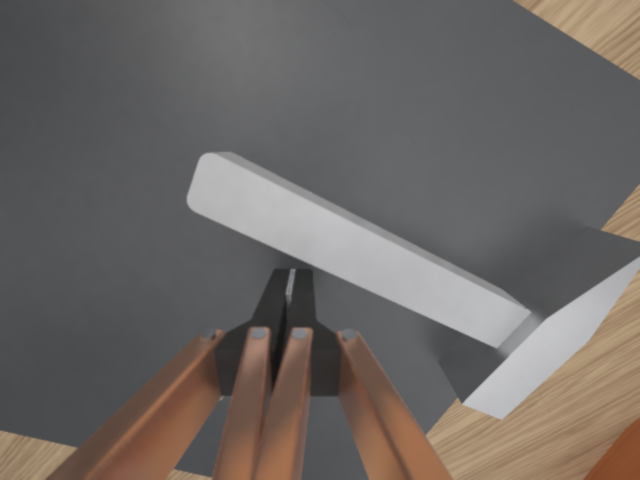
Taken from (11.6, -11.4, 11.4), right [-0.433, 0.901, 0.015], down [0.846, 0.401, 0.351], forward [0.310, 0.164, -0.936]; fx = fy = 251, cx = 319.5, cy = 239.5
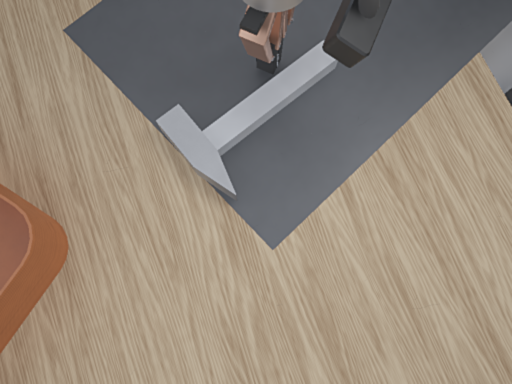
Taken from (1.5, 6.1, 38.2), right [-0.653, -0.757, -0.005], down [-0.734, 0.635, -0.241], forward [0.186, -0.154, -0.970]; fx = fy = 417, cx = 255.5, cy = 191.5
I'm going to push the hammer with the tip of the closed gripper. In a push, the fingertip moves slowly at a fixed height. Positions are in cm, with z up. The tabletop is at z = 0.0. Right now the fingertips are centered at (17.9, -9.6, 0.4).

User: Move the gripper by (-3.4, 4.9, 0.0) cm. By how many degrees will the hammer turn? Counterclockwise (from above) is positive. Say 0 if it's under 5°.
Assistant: -22

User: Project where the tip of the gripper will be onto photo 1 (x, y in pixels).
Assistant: (412, 267)

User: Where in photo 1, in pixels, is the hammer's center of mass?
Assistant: (506, 329)

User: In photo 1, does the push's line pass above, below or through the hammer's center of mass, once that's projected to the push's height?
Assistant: Above it
